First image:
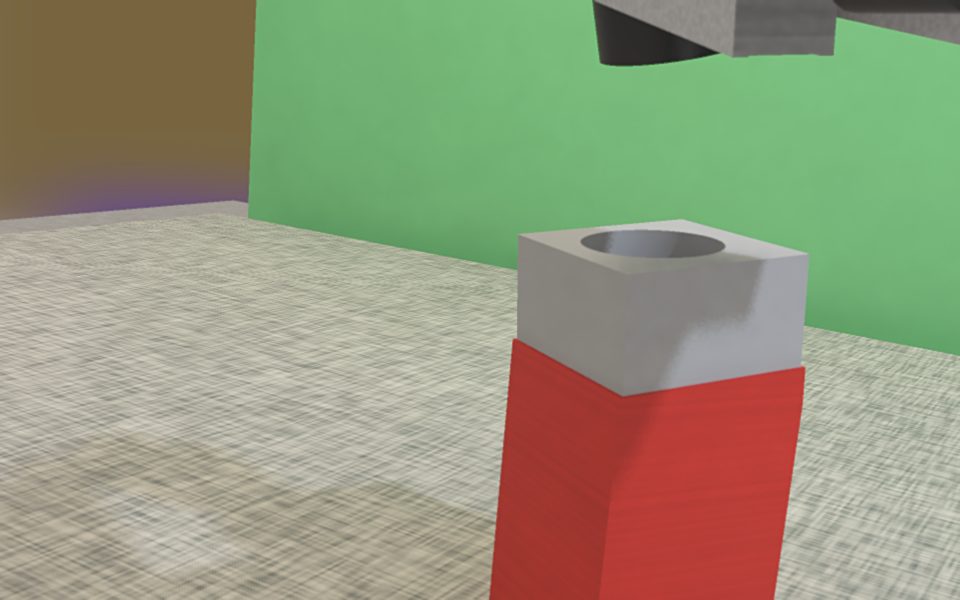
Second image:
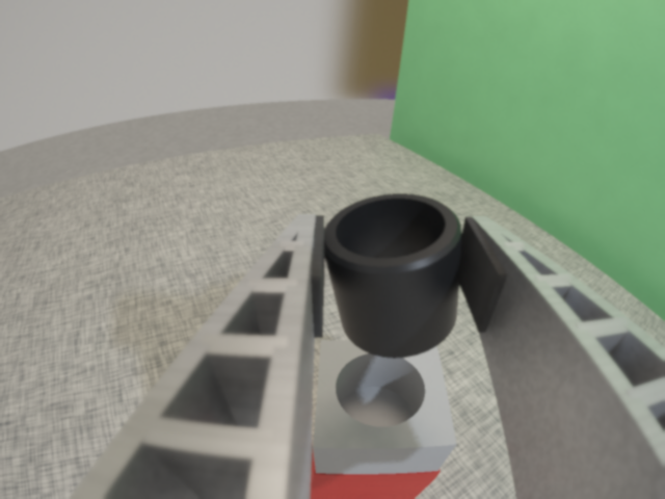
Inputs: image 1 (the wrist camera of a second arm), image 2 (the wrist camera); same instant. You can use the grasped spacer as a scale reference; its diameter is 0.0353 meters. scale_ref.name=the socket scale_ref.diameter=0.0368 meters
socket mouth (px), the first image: (652, 243)
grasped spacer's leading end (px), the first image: (672, 51)
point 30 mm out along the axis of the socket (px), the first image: (657, 124)
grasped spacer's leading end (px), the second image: (398, 311)
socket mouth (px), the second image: (380, 387)
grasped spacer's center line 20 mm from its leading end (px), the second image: (393, 258)
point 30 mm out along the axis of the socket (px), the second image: (389, 339)
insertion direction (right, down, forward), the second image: [0.00, 0.82, 0.57]
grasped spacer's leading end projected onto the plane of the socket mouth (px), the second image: (382, 395)
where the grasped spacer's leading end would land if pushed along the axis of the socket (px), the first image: (663, 245)
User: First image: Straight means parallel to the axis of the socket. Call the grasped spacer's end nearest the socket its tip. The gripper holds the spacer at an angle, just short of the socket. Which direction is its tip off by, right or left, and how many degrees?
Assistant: Right, 8 degrees
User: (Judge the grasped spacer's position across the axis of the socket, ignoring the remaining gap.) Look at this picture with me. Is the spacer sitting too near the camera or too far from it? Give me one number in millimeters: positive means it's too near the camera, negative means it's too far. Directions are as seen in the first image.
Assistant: +3.2 mm
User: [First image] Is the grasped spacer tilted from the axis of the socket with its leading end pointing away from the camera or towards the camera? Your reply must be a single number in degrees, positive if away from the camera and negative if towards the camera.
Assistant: 7
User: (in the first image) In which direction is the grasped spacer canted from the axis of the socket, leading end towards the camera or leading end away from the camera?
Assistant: away
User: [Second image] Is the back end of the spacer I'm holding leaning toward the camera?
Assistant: Yes.
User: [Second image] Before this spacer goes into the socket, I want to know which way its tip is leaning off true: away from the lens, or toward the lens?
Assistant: Away from the lens
